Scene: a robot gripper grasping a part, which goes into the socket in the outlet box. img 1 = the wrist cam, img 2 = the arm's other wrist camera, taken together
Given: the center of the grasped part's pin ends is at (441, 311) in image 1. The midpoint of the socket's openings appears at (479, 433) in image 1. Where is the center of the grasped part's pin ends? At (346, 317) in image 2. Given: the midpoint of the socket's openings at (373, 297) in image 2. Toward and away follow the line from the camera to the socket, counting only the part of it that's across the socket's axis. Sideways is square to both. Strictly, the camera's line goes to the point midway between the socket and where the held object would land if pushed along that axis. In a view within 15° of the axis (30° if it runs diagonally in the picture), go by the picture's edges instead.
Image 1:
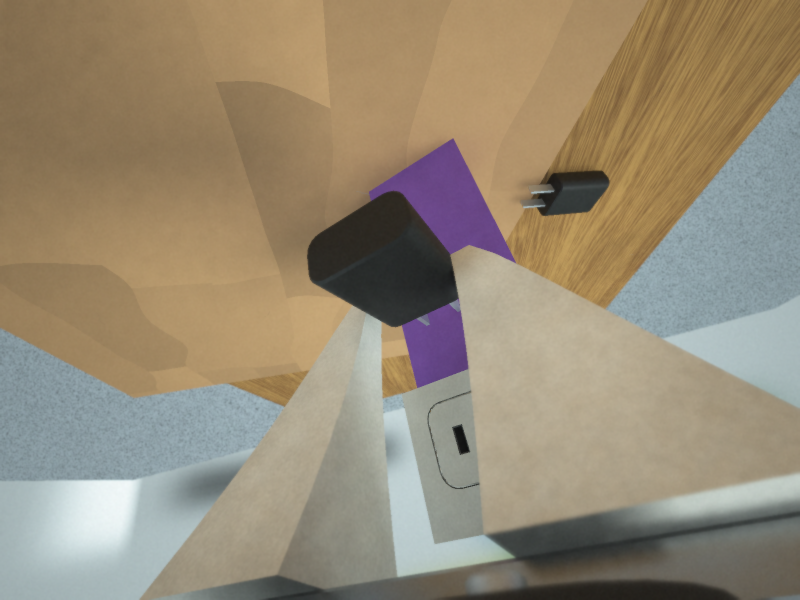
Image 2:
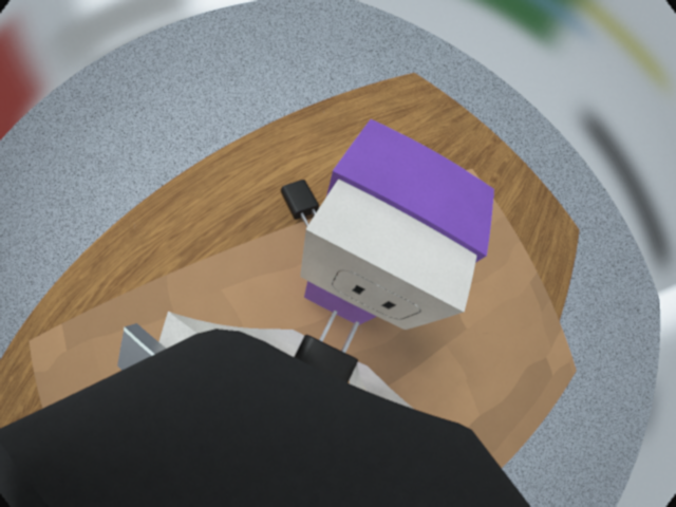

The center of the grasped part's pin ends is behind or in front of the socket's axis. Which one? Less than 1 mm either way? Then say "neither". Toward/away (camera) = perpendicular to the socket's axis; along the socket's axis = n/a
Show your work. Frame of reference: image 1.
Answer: Image 1: leading end at (441, 311), socket at (479, 433)
Image 2: leading end at (346, 317), socket at (373, 297)
Let g be the gap along the axis, d the offset away from image 1's camera, and s the offset downward in image 1
s ≈ -29.7 mm
In image 1 it looks 13.5 mm out along the axis: 0.28 g + 0.85 d + 0.44 s = 13.5
In image 2 it looks 14.9 mm out along the axis: 0.94 g + 0.28 d - 0.17 s = 14.9
Solving: g = 1.3 mm, d = 30.8 mm
Answer: Behind
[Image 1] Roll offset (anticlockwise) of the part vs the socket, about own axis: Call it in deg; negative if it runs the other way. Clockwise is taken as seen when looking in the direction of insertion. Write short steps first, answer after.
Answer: Across its leading end, its midline runs from (425, 318) to (459, 303)
Matched to the socket, that would run from (425, 318) to (459, 303)
So it's rolled about 0°
Answer: 0
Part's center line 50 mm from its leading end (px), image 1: (364, 246)
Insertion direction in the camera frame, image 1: [0.49, 0.36, 0.79]
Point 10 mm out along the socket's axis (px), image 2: (362, 322)
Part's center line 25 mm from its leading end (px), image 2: (325, 360)
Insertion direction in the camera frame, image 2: [0.43, -0.80, 0.42]
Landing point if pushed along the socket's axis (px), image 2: (347, 315)
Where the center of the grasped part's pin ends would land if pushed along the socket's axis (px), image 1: (443, 312)
